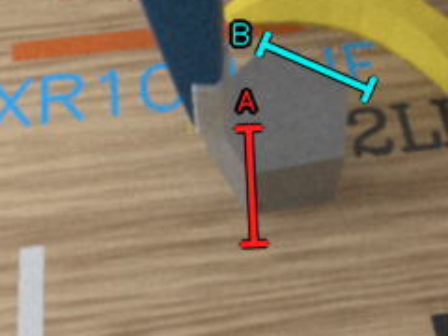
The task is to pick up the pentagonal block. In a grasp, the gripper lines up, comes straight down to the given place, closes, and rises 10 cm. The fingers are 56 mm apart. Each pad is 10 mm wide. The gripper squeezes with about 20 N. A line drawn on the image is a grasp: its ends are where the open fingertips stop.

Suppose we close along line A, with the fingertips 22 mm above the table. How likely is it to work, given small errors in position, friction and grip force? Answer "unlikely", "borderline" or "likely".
unlikely
